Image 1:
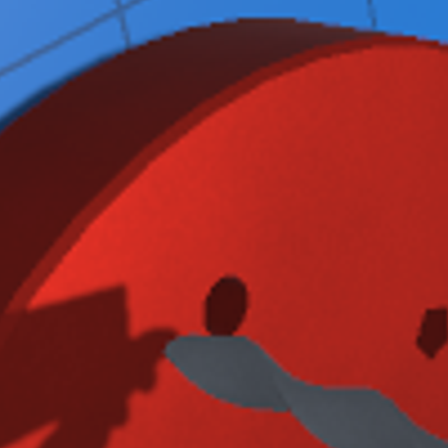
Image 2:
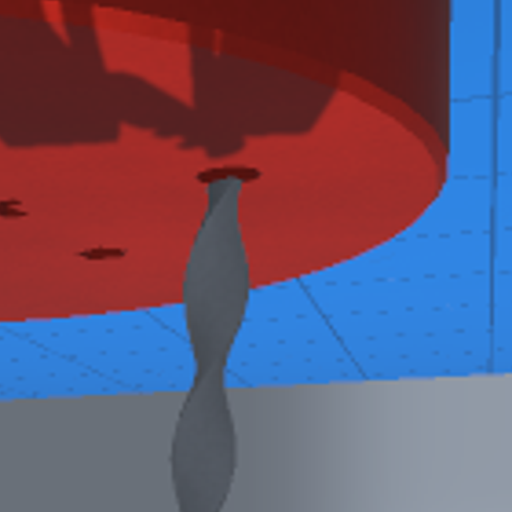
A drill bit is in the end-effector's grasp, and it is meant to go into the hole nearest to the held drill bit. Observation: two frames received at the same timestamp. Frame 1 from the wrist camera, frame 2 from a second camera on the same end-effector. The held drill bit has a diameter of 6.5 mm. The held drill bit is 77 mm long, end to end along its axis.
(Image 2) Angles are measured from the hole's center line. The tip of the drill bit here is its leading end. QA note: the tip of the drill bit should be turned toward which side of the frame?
Left

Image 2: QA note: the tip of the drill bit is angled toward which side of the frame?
Right

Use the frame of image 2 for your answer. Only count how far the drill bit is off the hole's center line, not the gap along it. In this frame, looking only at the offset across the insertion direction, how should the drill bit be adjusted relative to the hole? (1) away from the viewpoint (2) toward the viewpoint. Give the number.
1

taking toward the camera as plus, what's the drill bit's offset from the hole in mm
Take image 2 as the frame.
+9 mm
